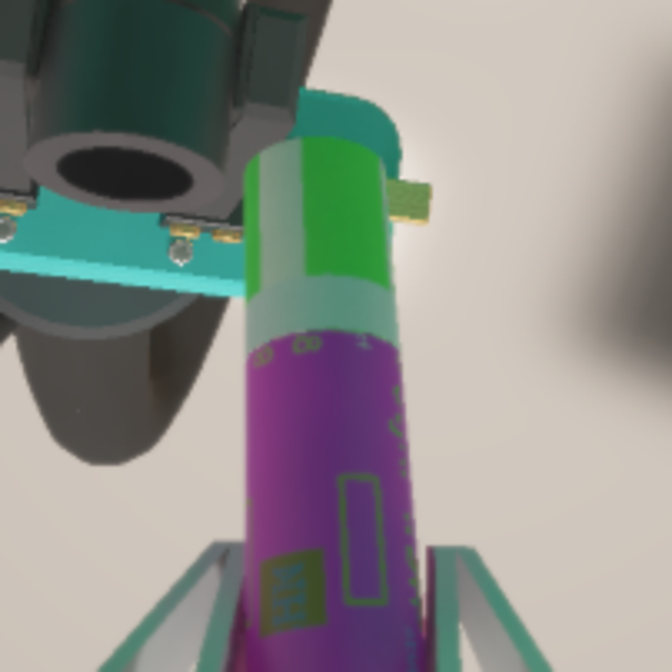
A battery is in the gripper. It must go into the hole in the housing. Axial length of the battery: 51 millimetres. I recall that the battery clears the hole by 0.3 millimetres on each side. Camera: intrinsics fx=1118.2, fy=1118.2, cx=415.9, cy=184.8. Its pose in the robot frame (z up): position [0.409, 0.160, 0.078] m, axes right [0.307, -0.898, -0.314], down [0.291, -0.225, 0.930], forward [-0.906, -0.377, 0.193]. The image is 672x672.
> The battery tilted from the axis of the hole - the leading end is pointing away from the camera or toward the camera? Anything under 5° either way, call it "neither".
away
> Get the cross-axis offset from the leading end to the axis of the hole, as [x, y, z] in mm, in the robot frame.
[-13.5, 15.7, 11.6]
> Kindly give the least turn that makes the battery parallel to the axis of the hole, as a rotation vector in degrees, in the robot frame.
[-1, -11, 1]
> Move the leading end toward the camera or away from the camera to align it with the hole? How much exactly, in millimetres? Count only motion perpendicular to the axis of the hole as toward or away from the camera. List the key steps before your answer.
Leading end at [315, 174], hole at [125, 175]
Gap along the axis ≈ 3.5 mm
Pushed straight in, it lands at [317, 143]
Its miss has a component of 51.5 px toward the camera
Scale that way ≈ 3.86 px/mm
Offset = 51.5 / 3.86 = 13.3 mm
Answer: 13.3 mm away
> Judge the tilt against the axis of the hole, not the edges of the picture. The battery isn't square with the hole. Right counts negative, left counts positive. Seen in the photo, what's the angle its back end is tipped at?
-4°
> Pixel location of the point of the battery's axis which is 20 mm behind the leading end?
[323, 354]
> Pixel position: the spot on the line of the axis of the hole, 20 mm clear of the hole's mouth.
[101, 352]
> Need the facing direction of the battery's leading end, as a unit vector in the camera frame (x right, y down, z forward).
[-0.09, -0.84, 0.54]
